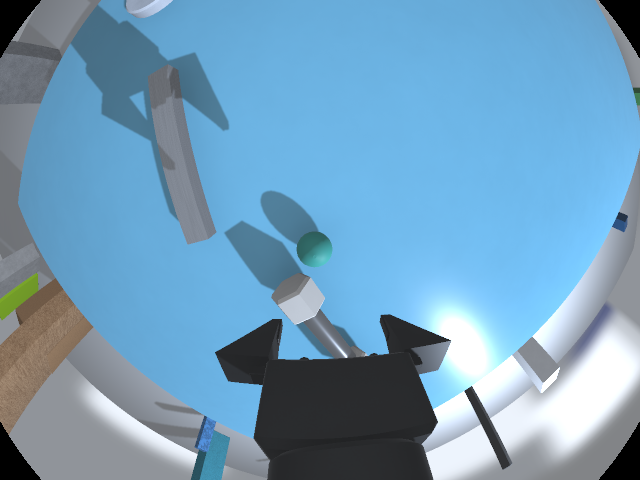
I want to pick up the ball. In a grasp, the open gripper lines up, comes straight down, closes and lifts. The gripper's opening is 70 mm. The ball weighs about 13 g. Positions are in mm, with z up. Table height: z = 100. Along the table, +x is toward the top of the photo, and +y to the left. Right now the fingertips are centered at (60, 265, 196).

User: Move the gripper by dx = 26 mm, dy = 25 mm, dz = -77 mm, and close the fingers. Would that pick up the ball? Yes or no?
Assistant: Yes

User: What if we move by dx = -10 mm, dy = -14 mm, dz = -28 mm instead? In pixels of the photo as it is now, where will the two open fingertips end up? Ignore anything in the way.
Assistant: (303, 309) and (385, 305)

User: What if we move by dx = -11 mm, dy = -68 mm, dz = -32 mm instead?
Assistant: (366, 305) and (437, 298)

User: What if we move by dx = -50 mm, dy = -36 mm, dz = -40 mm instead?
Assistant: (328, 333) and (397, 327)

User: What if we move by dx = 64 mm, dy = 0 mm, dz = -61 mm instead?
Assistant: (286, 213) and (369, 211)
